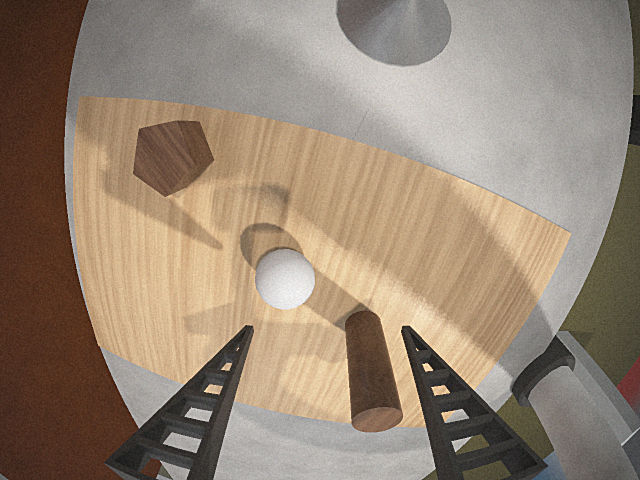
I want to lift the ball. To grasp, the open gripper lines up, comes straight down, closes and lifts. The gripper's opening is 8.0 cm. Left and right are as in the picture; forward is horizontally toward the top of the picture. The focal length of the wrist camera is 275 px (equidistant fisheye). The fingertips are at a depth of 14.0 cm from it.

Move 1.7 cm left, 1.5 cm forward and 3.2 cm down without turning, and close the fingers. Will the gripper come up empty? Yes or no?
No

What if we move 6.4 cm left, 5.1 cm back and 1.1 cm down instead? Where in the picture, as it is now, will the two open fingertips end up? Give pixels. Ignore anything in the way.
[184, 363] and [290, 375]

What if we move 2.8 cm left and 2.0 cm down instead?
[218, 304] and [347, 308]
